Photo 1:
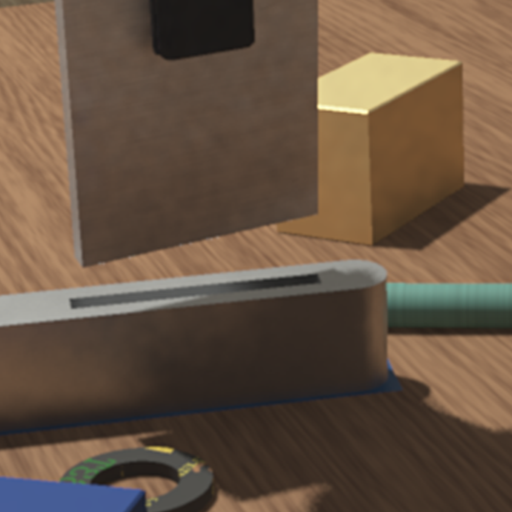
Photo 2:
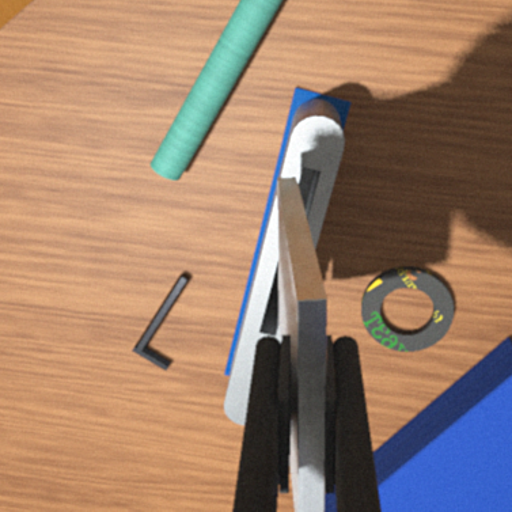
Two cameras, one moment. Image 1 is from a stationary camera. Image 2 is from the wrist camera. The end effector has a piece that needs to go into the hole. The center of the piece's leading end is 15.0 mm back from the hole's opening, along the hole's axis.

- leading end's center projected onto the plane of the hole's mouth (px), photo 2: (288, 251)
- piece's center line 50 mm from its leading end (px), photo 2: (302, 370)
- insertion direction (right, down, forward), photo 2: [0.00, -0.32, 0.95]
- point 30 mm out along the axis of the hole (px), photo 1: (189, 181)
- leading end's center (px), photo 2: (287, 271)

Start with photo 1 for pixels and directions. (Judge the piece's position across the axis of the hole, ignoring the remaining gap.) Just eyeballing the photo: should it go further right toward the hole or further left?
It should go further left.

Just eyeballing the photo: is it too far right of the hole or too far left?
It's too far right.

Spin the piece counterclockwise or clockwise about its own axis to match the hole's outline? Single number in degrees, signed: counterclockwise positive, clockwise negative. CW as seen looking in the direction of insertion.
-14
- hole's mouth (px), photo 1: (196, 290)
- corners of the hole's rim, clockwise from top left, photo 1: (69, 298), (317, 273), (321, 283), (70, 309)

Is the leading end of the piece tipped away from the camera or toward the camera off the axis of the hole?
away
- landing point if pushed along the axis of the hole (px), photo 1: (202, 289)
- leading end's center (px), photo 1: (198, 235)
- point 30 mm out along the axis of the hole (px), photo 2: (285, 299)
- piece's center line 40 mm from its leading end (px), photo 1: (193, 90)
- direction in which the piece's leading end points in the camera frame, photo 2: [-0.10, -0.34, 0.94]
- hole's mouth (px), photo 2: (288, 255)
